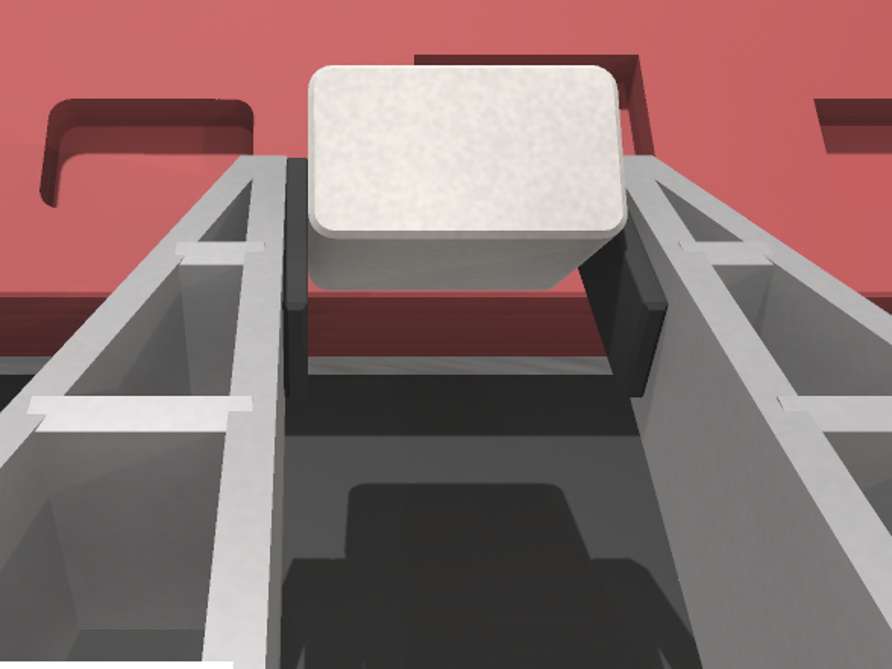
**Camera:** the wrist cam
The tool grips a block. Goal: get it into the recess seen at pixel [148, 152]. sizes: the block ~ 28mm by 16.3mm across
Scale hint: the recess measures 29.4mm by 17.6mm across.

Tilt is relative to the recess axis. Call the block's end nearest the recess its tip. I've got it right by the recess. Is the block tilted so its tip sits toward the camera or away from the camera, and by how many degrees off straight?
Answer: Tip away from the camera, 11°
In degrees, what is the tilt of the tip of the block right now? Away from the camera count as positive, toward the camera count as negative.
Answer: +11°
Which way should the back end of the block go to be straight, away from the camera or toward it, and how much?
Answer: Away from the camera, 11 degrees.
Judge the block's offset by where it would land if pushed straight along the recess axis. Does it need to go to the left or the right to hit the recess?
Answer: left
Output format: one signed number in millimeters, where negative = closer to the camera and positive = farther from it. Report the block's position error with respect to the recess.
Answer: -23.9
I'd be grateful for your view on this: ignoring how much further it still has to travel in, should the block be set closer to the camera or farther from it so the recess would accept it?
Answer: farther
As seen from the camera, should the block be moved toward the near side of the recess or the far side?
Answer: far
